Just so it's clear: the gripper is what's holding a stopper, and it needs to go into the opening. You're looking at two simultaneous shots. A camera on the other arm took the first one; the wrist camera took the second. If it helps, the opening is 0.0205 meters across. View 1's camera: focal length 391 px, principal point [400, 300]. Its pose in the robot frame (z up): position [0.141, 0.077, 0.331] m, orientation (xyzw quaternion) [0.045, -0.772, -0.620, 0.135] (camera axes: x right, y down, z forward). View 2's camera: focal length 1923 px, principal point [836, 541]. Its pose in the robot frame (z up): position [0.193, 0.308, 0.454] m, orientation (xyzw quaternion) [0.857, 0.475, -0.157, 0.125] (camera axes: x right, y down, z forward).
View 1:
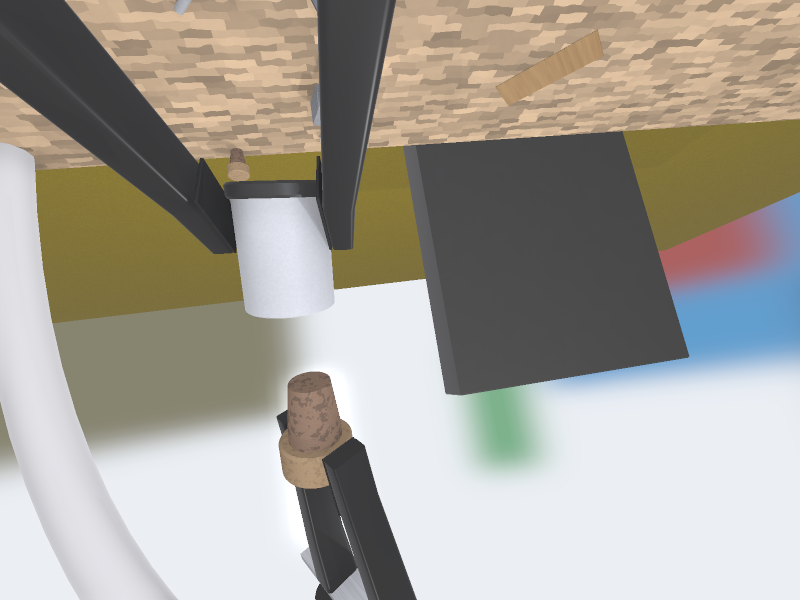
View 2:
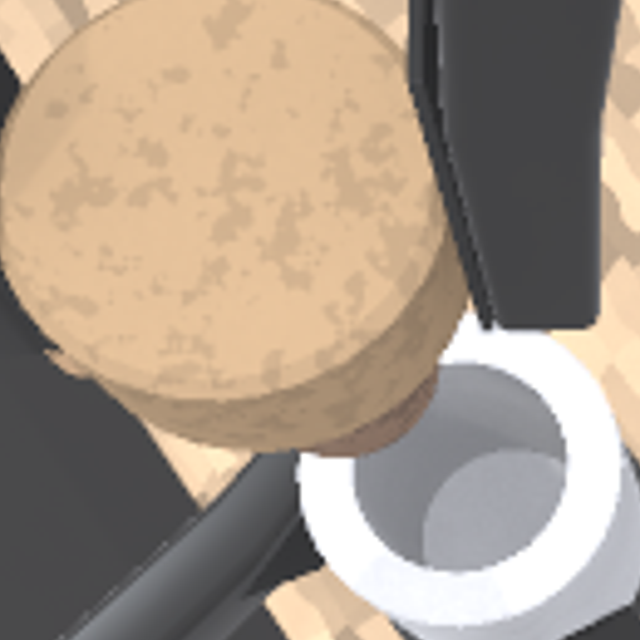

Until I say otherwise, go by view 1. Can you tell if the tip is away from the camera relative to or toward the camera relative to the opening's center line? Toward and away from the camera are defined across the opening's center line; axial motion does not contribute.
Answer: toward
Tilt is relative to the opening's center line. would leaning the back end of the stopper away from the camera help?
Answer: no
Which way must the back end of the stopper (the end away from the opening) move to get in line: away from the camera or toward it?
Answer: Toward it
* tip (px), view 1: [309, 381]
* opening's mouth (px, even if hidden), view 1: [291, 305]
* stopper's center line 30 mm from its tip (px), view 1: [317, 448]
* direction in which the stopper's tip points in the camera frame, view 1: [-0.03, -0.95, -0.31]
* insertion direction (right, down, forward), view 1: [-0.02, -0.96, -0.27]
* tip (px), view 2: [342, 365]
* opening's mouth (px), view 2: [459, 466]
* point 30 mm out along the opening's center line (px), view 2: [396, 381]
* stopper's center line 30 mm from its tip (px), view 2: [247, 220]
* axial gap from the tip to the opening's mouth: 29 mm
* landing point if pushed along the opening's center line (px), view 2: [412, 449]
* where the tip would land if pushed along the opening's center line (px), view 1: [302, 306]
